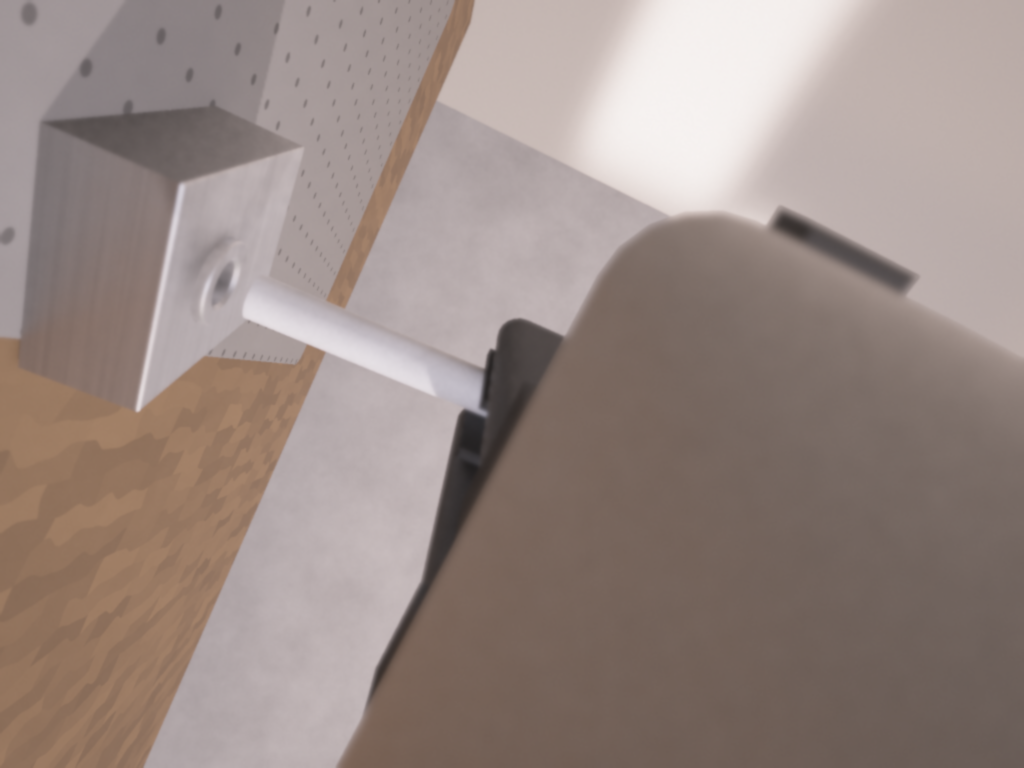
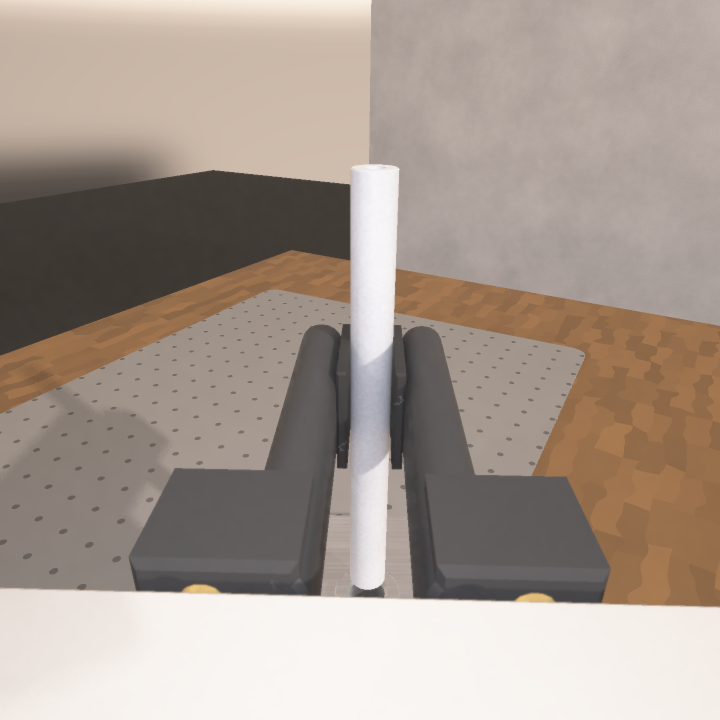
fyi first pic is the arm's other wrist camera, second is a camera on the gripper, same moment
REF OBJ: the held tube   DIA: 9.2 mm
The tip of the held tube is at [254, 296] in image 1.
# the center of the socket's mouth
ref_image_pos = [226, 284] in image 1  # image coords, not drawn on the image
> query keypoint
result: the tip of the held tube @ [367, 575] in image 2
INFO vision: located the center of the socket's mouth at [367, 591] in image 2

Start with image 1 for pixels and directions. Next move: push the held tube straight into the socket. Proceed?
Yes. It's lined up and straight, so slide it straight in.
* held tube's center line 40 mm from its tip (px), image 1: [443, 375]
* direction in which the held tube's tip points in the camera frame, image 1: [-0.91, -0.39, -0.16]
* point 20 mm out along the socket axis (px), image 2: [368, 534]
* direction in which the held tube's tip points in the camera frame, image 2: [-0.01, 0.90, 0.43]
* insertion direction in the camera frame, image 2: [-0.01, 0.90, 0.43]
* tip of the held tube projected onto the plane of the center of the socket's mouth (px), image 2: [367, 591]
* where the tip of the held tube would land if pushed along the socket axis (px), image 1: [226, 284]

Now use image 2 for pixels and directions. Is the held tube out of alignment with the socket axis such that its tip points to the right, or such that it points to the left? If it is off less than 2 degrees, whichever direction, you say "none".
none

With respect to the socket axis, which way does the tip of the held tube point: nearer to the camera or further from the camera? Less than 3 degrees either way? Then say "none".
none
